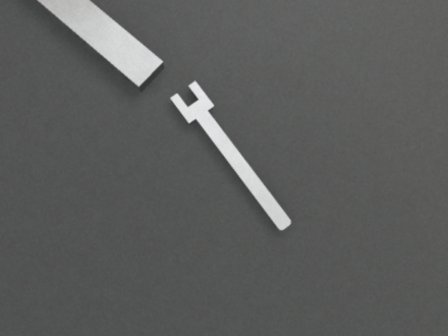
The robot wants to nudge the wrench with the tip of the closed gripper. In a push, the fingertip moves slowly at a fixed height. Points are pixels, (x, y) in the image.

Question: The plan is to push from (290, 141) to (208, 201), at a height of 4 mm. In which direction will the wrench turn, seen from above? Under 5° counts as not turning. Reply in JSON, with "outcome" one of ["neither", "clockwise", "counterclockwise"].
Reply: {"outcome": "clockwise"}
